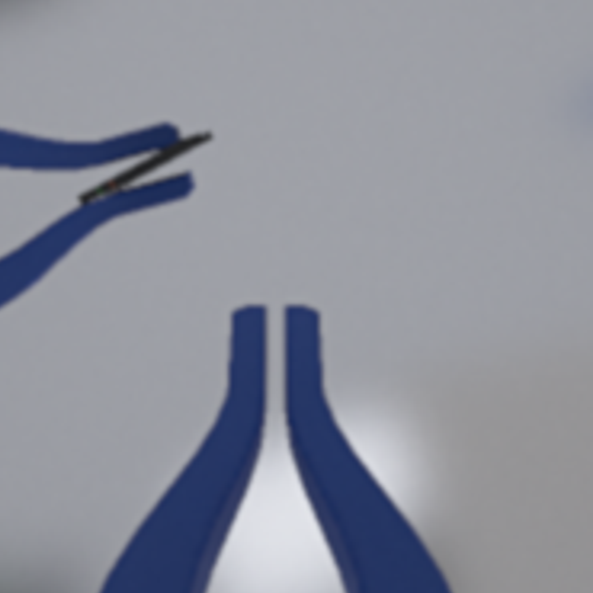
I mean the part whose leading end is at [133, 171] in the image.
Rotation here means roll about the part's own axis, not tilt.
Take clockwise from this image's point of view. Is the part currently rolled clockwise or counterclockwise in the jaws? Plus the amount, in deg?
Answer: 13° counterclockwise
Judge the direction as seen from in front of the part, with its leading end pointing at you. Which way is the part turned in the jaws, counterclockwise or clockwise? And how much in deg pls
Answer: 13° counterclockwise
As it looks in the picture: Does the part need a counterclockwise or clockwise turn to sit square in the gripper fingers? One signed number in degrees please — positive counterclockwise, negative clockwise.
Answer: -13
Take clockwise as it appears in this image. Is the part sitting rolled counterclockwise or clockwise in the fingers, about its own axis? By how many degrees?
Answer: 13° counterclockwise
